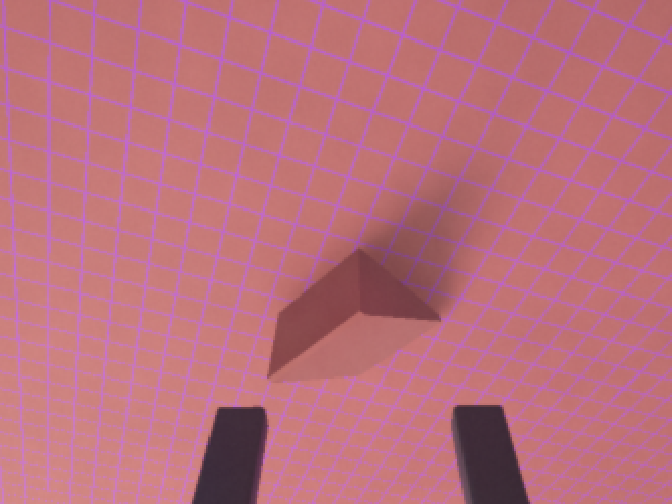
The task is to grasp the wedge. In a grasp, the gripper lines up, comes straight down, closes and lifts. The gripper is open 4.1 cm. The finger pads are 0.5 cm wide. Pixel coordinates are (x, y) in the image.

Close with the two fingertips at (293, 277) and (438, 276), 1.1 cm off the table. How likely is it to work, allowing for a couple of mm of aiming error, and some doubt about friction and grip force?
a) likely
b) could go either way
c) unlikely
c
